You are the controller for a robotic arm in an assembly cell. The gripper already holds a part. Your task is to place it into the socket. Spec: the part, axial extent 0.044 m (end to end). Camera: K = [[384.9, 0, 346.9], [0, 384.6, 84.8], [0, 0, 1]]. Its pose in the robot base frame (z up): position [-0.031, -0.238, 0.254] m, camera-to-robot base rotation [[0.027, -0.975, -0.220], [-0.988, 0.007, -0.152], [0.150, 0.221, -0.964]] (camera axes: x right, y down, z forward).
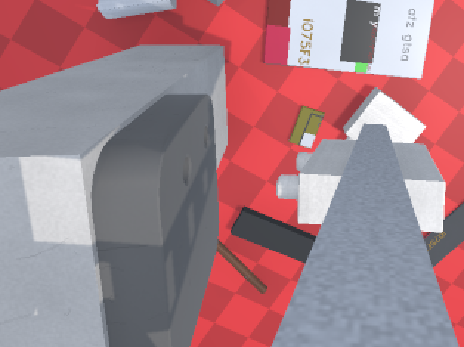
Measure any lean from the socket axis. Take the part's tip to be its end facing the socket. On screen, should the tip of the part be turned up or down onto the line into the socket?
down
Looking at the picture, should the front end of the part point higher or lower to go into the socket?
lower
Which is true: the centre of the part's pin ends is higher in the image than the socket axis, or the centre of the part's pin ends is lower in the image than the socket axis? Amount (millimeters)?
Lower, 7.4 mm
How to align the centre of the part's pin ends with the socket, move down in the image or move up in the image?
Up
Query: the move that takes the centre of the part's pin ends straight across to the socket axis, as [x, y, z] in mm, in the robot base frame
[6.9, 0.0, -2.6]
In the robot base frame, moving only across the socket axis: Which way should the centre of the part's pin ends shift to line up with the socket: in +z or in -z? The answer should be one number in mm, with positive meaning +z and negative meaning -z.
-2.6
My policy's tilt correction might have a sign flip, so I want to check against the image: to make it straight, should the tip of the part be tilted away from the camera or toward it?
The tip should be tilted toward the camera.
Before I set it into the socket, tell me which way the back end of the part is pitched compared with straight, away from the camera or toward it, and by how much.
Toward the camera by 12°
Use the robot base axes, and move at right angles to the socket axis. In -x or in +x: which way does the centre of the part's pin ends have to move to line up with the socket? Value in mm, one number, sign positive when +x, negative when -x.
6.9
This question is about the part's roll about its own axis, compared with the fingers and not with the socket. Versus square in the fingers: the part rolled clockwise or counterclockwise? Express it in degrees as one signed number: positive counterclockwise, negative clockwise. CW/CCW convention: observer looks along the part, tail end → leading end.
-9
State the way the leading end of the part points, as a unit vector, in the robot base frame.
[-0.01, 0.97, -0.23]
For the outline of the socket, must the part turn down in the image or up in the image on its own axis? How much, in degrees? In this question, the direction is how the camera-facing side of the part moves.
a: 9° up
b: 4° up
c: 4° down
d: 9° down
d
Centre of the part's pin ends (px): (289, 172)
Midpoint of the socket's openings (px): (198, 151)
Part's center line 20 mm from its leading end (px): (352, 176)
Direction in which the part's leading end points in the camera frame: [-1.00, -0.04, 0.07]
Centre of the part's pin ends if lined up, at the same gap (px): (289, 148)
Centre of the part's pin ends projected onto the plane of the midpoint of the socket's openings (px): (197, 176)
